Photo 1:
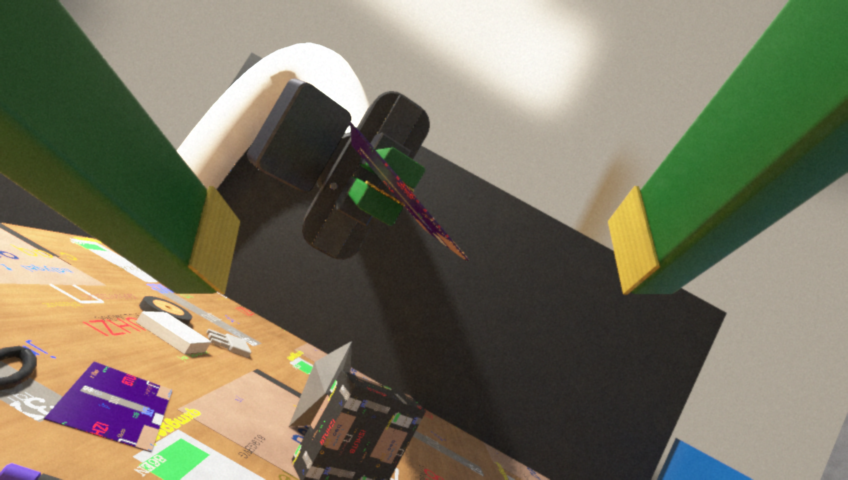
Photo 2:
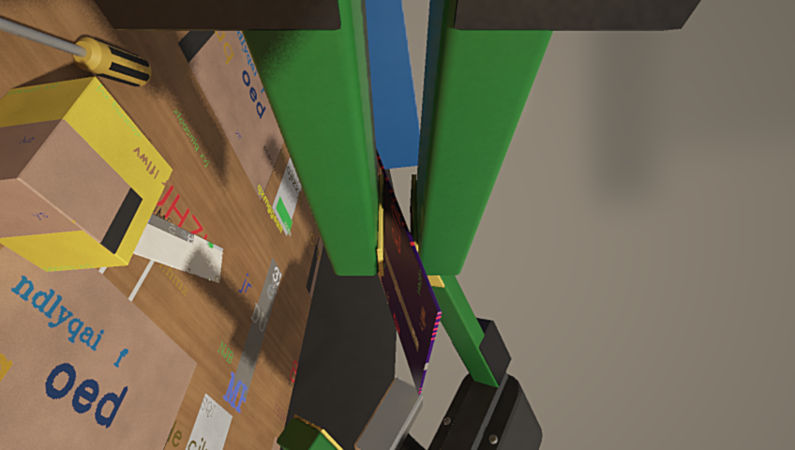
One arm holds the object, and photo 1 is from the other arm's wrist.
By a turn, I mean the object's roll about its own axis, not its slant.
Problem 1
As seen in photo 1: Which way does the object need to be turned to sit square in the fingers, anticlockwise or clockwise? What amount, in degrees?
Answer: anticlockwise, 18°
